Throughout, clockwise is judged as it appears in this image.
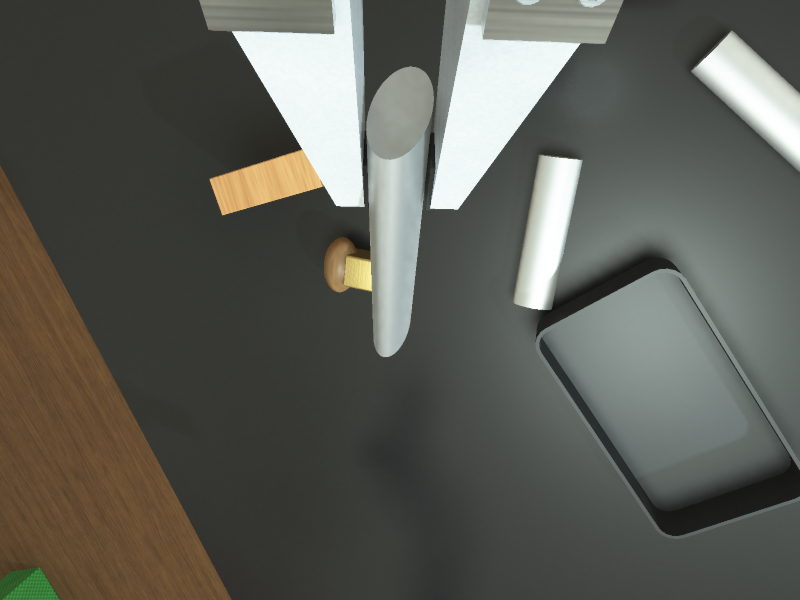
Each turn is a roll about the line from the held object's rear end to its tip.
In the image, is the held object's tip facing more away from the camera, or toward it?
away

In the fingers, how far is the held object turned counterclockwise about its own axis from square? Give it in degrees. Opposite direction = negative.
-13
